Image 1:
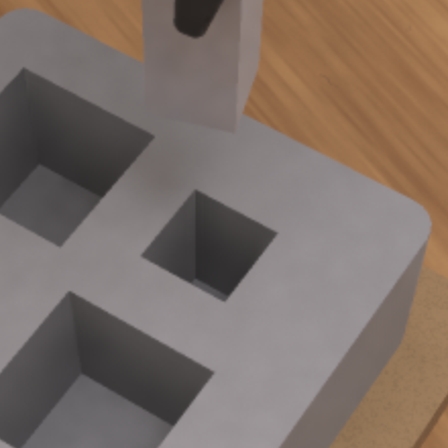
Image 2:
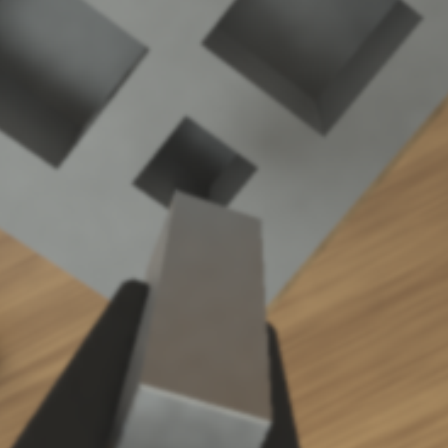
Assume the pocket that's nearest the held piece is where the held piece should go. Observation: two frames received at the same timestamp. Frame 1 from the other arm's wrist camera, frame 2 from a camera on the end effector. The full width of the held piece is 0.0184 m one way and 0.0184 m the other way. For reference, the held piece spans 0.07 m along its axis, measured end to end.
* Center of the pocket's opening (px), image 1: (209, 244)
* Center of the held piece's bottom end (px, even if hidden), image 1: (202, 91)
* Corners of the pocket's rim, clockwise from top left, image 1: (195, 189), (278, 233), (224, 302), (140, 256)
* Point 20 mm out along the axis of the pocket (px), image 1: (210, 188)
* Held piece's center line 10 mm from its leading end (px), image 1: (203, 53)
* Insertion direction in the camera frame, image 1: [-0.02, 0.43, 0.90]
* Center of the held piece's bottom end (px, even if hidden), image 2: (203, 243)
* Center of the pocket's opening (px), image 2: (195, 176)
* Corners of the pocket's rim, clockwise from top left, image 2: (185, 114), (258, 168), (204, 234), (130, 183)
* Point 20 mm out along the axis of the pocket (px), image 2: (189, 205)
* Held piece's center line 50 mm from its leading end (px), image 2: (191, 378)
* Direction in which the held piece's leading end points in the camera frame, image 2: [-0.09, -0.28, 0.96]
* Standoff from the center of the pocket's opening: 45 mm
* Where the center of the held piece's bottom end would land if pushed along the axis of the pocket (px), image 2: (213, 170)
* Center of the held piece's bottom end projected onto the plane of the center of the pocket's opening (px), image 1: (202, 228)
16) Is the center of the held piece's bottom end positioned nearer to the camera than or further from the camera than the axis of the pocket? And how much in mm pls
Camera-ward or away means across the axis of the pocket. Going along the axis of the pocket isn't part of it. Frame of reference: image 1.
Further, 4 mm
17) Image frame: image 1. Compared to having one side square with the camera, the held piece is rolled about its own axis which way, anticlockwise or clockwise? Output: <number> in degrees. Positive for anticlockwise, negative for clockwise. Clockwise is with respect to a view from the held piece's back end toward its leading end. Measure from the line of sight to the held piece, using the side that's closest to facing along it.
-15
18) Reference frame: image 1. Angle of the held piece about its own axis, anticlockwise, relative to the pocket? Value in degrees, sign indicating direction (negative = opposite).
17
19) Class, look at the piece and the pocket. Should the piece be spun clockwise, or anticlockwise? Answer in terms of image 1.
clockwise
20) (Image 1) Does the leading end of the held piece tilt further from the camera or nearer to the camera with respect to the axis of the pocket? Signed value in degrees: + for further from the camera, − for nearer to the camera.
-1
